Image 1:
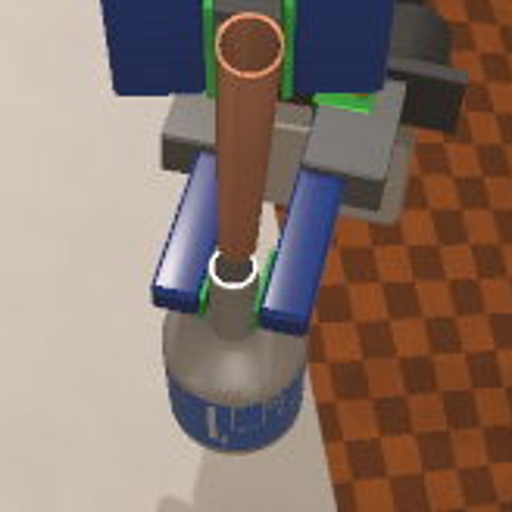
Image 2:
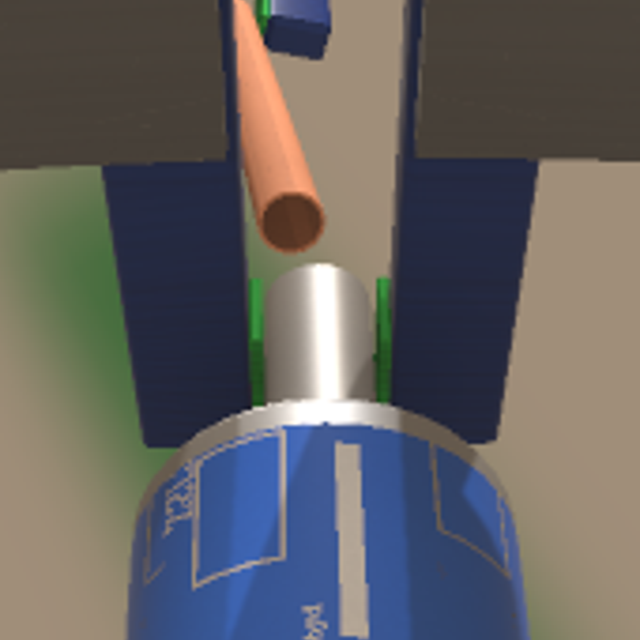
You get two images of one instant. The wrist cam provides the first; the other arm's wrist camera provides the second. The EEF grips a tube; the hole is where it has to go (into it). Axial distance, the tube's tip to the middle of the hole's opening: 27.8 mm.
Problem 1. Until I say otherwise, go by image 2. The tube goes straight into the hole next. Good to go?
Not yet. Swing the tube's tail end 5° to the right and 17° toward the viewer, pivoting on its tip. Move the tube 3.2 mm to the right and 7.9 mm toward the viewer. Then push it straight in.
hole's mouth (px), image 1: (233, 267)
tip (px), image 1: (237, 242)
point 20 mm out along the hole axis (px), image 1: (232, 228)
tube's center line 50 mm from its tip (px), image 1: (240, 193)
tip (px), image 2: (291, 222)
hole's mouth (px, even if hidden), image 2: (317, 303)
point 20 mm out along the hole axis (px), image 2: (314, 209)
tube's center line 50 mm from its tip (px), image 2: (263, 126)
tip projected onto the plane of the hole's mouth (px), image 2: (293, 350)
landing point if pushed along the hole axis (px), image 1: (237, 296)
